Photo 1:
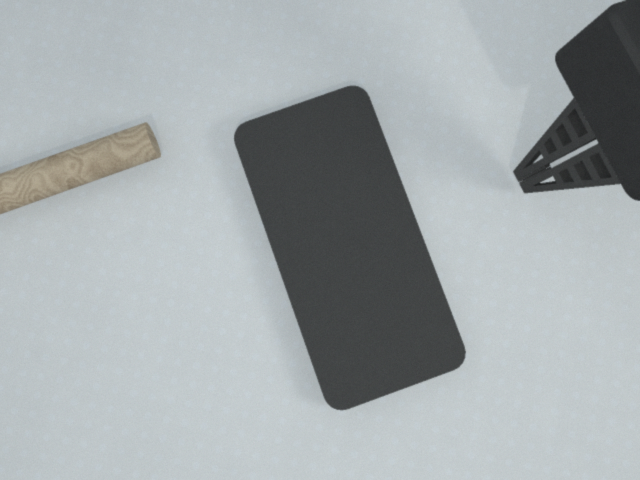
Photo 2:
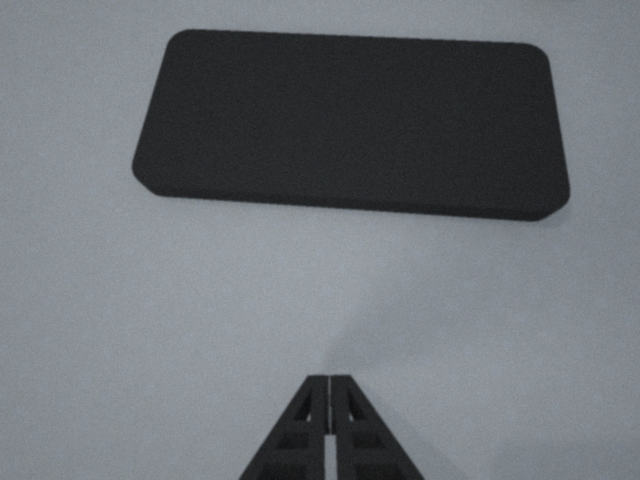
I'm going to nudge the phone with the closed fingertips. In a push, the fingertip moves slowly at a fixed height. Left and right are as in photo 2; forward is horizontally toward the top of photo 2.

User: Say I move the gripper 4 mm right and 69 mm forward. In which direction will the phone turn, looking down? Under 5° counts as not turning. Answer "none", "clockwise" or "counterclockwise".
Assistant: none

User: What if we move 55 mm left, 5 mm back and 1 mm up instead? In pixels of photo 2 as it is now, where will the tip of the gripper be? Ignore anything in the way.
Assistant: (120, 402)

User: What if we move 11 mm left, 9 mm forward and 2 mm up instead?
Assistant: (287, 344)
